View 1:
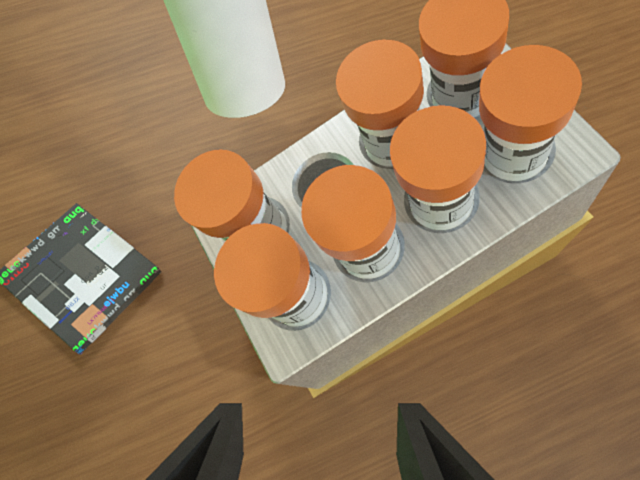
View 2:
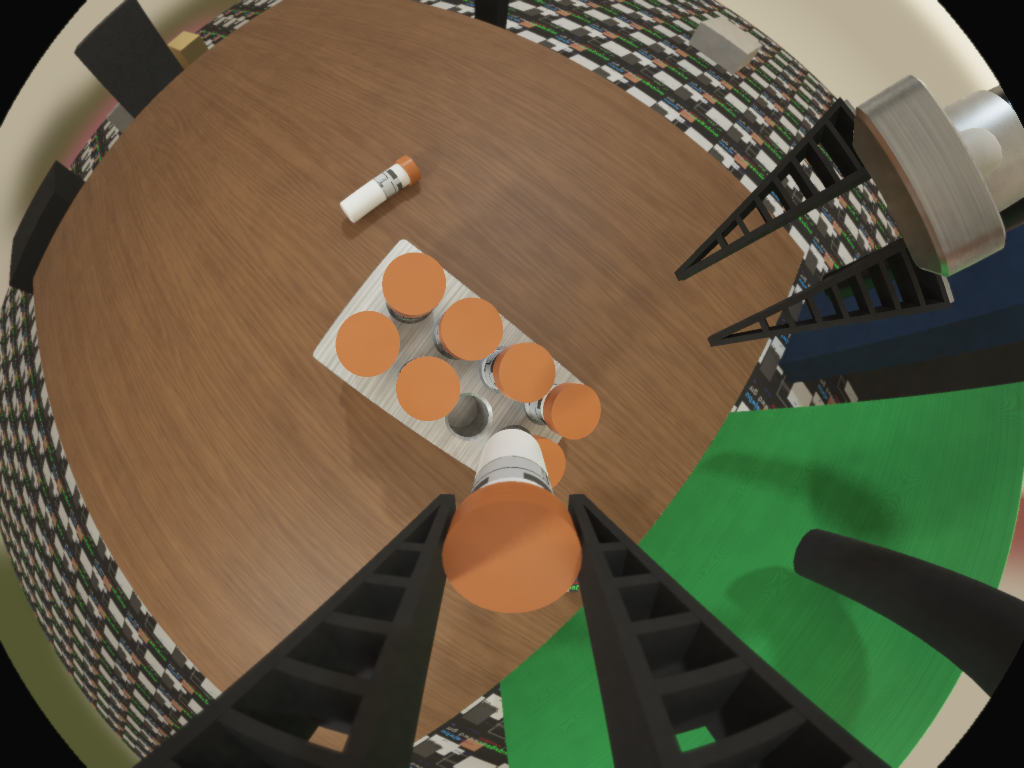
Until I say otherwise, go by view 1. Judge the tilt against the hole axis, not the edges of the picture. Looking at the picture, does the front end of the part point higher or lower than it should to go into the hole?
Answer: lower
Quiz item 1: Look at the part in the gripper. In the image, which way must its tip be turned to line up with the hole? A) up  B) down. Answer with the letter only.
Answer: A
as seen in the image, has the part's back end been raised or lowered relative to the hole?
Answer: it's been raised.
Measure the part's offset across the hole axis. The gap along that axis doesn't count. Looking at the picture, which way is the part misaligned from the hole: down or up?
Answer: Down
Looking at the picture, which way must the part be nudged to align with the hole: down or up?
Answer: Up
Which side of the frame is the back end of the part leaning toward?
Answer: Right
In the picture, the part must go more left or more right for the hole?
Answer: More right
